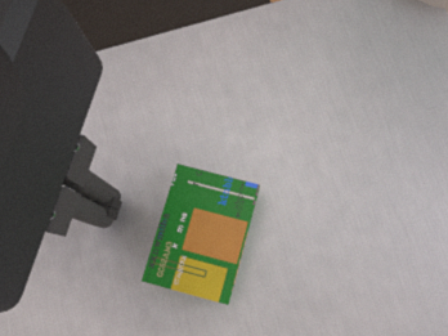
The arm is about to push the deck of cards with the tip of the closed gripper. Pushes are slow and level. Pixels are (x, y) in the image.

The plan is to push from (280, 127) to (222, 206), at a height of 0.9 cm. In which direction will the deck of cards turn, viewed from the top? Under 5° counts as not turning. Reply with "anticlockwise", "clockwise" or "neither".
neither

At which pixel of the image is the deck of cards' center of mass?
(203, 233)

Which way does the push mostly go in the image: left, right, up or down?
down
